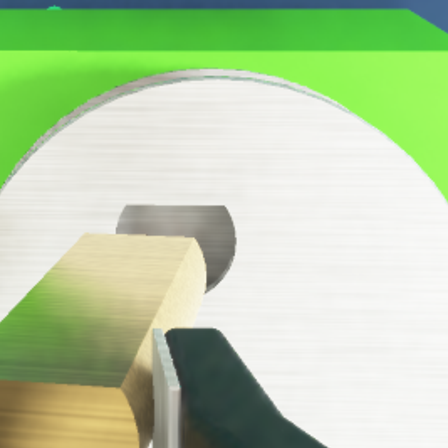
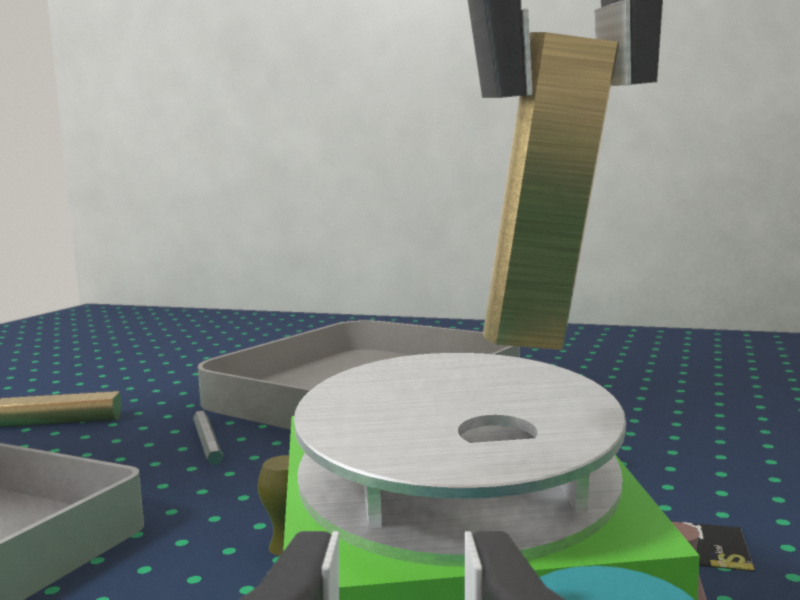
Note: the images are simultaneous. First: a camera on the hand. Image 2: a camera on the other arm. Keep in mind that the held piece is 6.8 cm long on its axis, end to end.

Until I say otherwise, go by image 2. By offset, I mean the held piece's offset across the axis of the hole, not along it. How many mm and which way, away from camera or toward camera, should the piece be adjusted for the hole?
1.2 mm toward the camera.
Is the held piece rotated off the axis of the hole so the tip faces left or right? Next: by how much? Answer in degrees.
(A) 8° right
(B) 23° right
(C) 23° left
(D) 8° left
D
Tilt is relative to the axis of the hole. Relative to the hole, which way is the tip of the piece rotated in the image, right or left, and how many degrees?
Left, 8 degrees
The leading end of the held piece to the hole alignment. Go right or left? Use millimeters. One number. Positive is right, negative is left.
-5.7
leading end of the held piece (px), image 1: (138, 273)
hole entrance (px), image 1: (175, 240)
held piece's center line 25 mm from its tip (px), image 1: (110, 319)
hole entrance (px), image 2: (497, 430)
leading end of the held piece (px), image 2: (522, 339)
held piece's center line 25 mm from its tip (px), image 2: (540, 235)
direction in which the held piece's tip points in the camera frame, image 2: [-0.12, 0.96, 0.27]
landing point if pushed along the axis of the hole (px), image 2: (521, 429)
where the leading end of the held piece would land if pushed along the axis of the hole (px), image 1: (138, 238)
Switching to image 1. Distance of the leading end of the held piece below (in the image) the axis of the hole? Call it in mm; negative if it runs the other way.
-0.2
